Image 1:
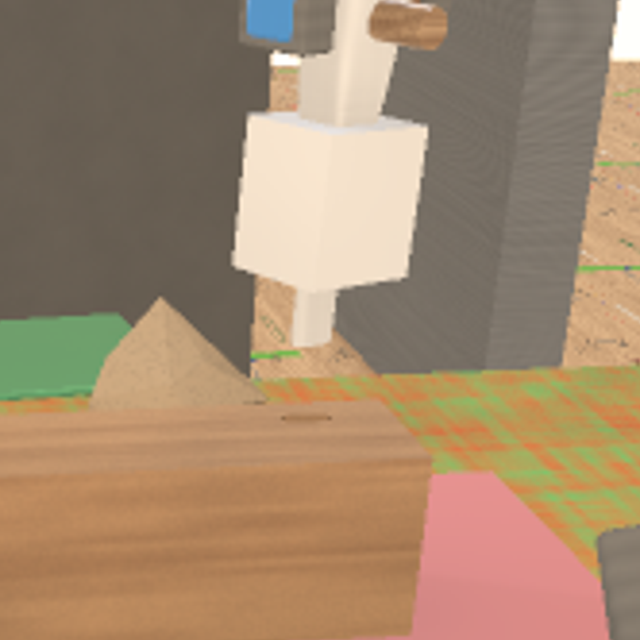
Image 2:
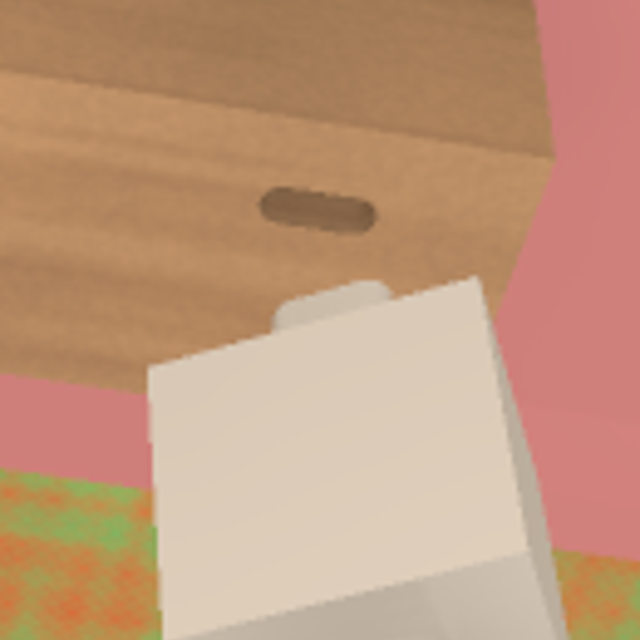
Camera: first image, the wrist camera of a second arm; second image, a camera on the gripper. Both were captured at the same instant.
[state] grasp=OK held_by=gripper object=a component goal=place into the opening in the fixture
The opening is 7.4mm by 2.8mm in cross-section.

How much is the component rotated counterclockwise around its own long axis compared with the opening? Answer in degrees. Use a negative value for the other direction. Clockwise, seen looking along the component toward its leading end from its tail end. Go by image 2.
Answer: 29
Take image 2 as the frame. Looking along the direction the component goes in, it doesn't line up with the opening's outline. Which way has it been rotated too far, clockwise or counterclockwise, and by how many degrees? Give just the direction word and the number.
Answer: counterclockwise 29
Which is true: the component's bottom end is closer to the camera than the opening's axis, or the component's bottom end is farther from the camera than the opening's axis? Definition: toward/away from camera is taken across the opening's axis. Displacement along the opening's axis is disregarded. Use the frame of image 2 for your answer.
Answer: Closer
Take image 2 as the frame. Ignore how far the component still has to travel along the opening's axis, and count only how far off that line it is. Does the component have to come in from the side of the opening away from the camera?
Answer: No
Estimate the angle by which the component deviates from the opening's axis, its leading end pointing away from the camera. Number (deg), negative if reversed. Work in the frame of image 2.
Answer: 1
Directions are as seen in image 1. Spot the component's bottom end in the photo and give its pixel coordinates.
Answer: (310, 343)
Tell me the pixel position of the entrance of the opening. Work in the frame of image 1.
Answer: (306, 418)
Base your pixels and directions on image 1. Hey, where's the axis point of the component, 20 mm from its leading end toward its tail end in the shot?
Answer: (328, 202)
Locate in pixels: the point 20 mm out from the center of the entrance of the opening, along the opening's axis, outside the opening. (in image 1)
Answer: (318, 283)
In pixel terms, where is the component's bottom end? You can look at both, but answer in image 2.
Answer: (331, 306)
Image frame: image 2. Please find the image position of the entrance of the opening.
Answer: (318, 211)
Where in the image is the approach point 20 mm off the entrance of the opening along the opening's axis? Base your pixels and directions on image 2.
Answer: (327, 435)
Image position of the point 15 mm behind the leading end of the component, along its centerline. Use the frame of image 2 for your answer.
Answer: (354, 482)
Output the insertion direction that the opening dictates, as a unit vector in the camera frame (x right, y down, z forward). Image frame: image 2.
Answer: [0.03, -0.77, 0.63]
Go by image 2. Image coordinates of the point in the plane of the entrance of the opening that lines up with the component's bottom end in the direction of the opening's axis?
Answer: (326, 190)
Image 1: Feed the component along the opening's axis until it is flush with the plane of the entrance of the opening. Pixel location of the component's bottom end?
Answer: (304, 414)
